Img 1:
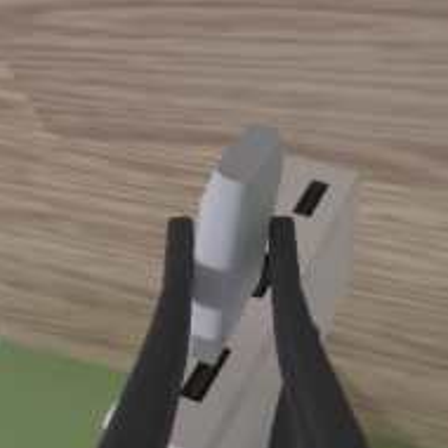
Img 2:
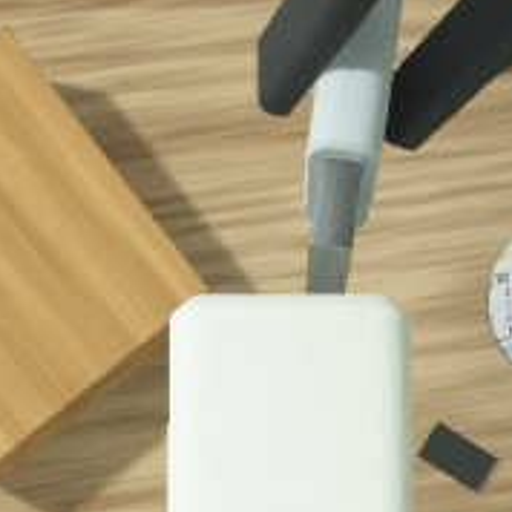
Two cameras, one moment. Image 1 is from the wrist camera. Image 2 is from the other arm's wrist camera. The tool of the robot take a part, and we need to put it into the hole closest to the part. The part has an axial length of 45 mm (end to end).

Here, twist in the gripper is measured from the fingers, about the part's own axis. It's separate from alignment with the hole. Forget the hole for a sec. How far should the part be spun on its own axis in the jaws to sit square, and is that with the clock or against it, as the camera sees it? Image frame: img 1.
24 degrees against the clock
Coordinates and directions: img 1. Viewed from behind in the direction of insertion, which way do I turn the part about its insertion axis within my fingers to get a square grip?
Anticlockwise
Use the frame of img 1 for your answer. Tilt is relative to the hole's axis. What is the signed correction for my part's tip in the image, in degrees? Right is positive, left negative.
7°
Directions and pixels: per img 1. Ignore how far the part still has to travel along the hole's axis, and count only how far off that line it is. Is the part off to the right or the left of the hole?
It's off to the right.
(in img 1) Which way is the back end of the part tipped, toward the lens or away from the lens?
Toward the lens
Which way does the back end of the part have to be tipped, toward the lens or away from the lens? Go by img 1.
Away from the lens
